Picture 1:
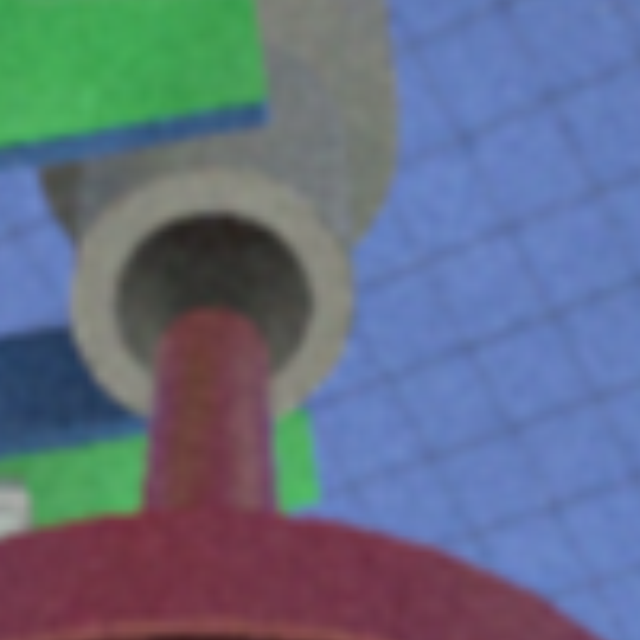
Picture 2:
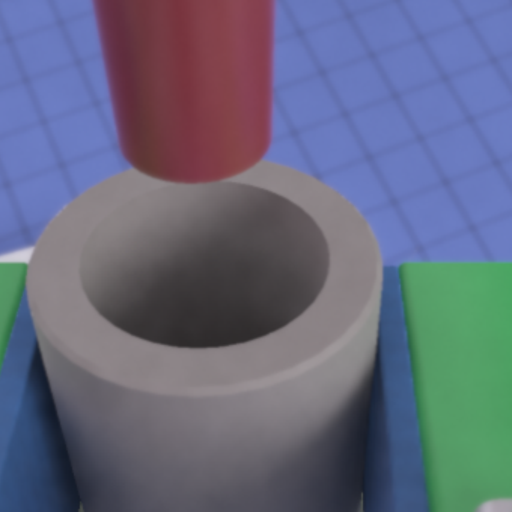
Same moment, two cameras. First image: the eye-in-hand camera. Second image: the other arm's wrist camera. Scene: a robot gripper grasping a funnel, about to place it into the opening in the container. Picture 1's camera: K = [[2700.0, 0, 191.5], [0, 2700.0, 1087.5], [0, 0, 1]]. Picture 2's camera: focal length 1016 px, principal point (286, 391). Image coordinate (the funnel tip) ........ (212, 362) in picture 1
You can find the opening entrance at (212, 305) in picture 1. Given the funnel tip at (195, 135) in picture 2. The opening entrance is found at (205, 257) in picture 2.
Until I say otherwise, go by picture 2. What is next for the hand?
It's lined up and straight, so guide it straight in.
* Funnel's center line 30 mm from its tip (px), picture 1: (208, 569)
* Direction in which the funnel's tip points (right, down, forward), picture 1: [0.01, -0.68, 0.73]
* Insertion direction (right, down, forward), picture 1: [0.01, -0.68, 0.73]
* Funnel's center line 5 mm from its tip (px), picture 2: (189, 57)
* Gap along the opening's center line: 9 mm
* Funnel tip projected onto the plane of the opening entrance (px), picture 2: (205, 257)
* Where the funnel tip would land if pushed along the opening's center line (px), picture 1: (212, 305)
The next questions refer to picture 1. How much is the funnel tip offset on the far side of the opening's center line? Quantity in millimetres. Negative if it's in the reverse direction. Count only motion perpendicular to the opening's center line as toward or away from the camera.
0
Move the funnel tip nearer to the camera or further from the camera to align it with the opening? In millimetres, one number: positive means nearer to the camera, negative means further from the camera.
0
